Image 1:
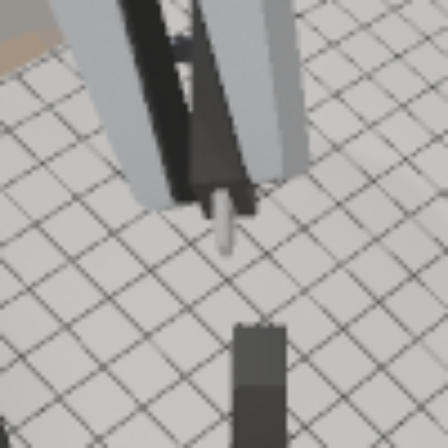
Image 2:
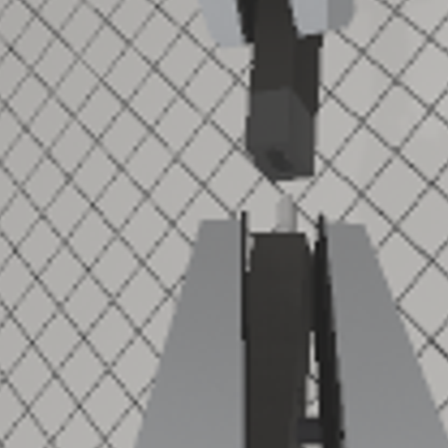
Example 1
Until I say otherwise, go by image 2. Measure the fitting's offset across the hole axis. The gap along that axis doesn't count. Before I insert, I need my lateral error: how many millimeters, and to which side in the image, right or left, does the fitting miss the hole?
1.6 mm, right

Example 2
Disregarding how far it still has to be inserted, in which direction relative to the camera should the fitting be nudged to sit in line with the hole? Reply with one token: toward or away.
away

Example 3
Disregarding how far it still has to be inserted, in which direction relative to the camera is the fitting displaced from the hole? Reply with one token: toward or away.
toward

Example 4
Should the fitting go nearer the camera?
No
